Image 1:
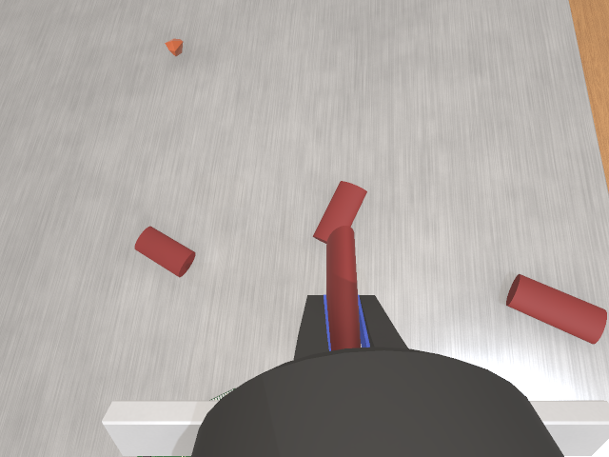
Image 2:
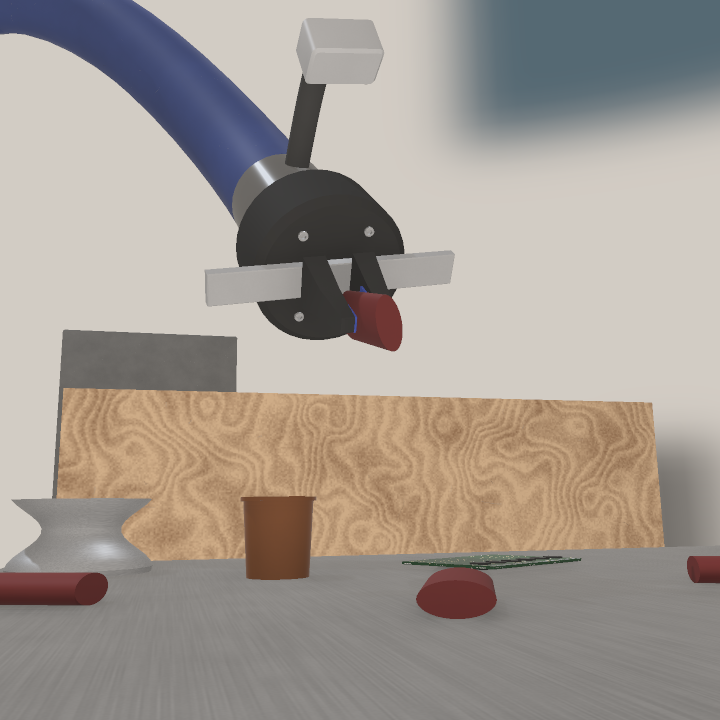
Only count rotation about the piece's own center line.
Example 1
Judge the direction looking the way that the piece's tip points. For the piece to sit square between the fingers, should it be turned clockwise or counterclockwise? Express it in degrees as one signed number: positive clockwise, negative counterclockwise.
-7
